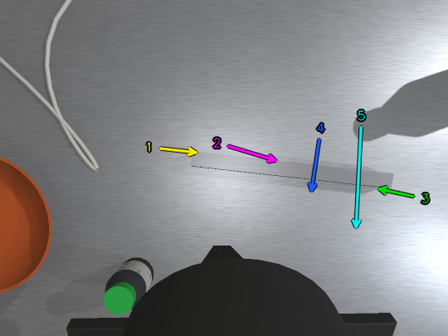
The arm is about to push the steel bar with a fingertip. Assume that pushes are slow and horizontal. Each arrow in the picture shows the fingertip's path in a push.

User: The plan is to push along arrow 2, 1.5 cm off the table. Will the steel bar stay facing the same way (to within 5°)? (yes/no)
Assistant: yes

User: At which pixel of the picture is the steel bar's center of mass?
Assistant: [290, 169]

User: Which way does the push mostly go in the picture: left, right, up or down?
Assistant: right
